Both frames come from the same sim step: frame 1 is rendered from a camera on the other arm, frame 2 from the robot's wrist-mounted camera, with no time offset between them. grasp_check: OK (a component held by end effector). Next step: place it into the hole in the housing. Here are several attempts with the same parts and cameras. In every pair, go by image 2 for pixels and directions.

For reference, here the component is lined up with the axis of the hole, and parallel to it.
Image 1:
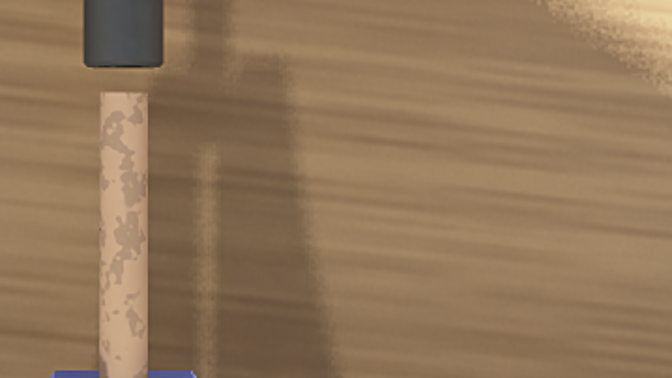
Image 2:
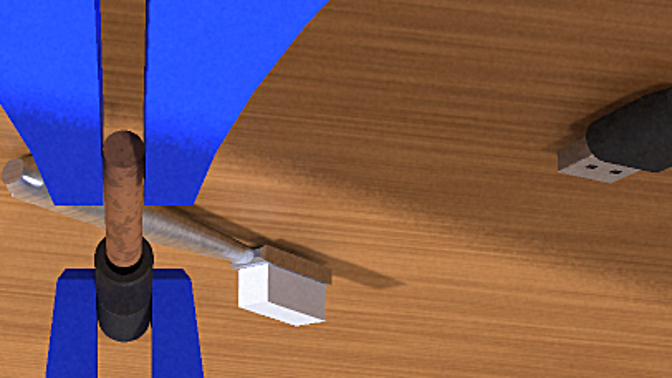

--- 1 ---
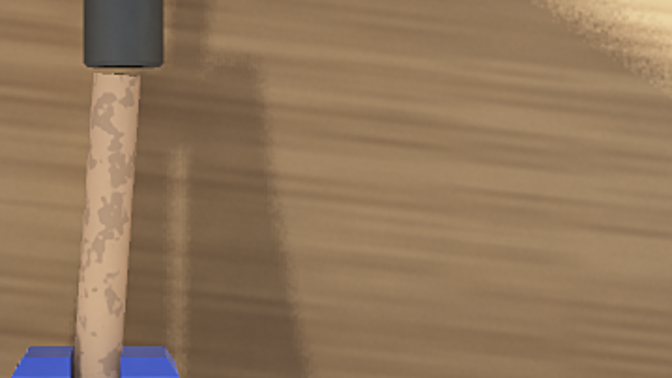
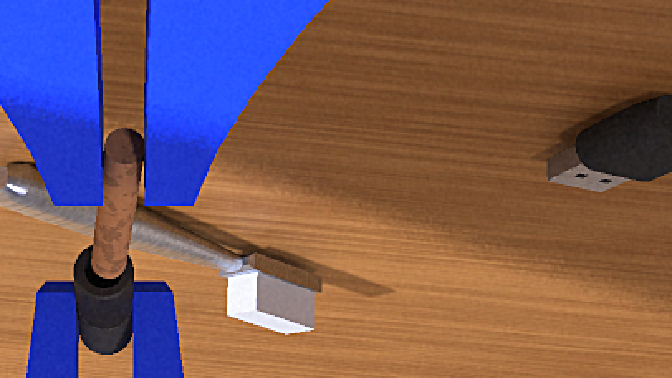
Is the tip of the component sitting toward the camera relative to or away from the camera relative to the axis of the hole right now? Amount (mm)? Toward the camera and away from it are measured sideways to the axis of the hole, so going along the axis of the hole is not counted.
1 mm away
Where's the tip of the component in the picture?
x=108, y=262
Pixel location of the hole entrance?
x=103, y=270

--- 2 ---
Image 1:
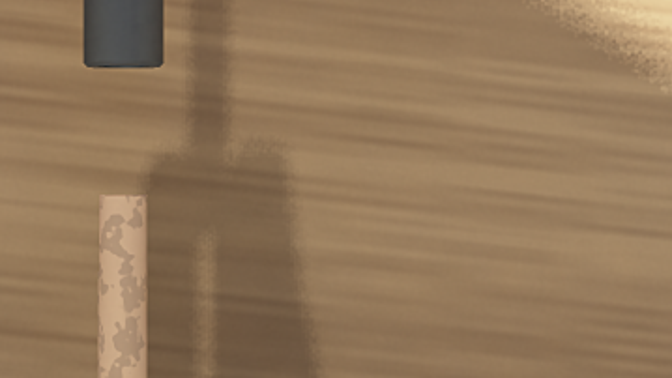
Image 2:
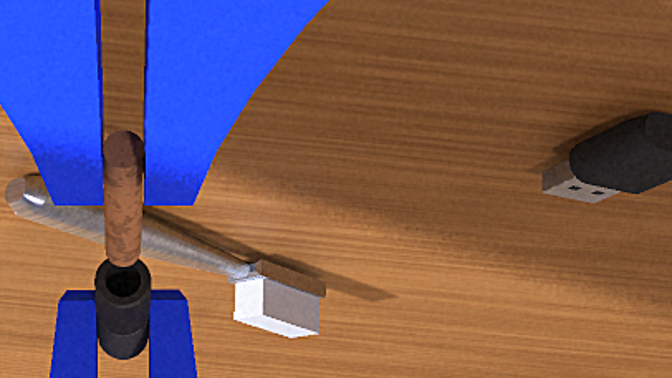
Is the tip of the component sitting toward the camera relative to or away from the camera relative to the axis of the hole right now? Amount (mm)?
0 mm
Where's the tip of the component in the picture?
x=123, y=250
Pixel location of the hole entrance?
x=122, y=280

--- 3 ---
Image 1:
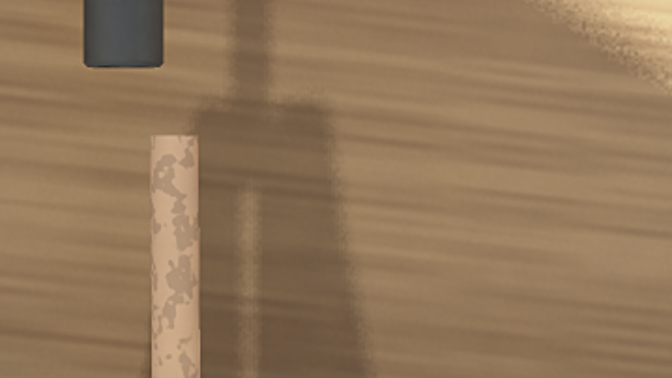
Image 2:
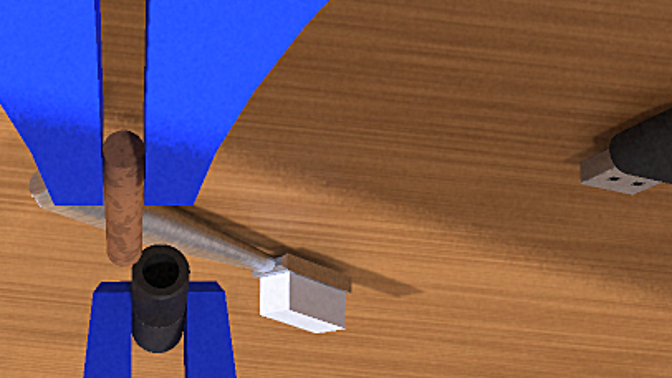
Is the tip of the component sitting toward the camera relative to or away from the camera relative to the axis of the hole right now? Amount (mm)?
0 mm
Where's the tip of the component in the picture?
x=124, y=250
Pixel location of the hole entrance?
x=160, y=270

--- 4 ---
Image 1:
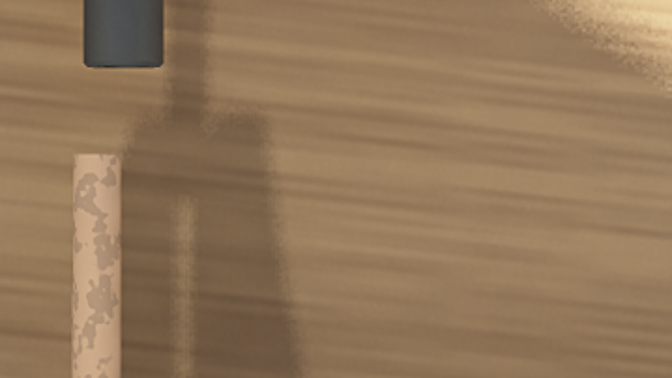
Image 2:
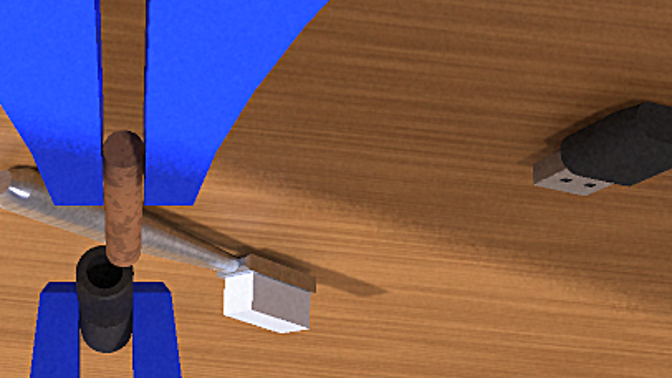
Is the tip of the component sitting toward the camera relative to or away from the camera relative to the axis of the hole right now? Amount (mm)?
0 mm
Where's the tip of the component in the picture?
x=123, y=250
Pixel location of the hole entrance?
x=104, y=271
